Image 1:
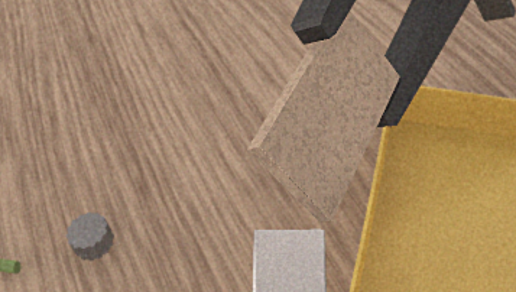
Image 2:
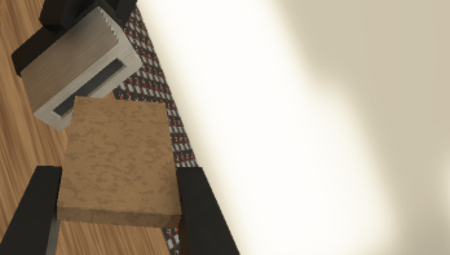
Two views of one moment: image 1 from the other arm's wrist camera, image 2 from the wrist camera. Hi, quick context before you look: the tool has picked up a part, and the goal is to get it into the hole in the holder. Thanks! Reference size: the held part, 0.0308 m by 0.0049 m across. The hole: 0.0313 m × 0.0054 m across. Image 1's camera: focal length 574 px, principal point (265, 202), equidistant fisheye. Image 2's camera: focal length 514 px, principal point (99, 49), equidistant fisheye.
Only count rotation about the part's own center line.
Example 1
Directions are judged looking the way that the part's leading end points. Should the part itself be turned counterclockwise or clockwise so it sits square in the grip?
counterclockwise
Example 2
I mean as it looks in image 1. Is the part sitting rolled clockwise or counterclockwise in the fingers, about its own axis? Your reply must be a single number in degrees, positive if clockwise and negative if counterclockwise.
-5
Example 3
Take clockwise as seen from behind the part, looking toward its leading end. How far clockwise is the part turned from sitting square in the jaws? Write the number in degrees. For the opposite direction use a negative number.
5
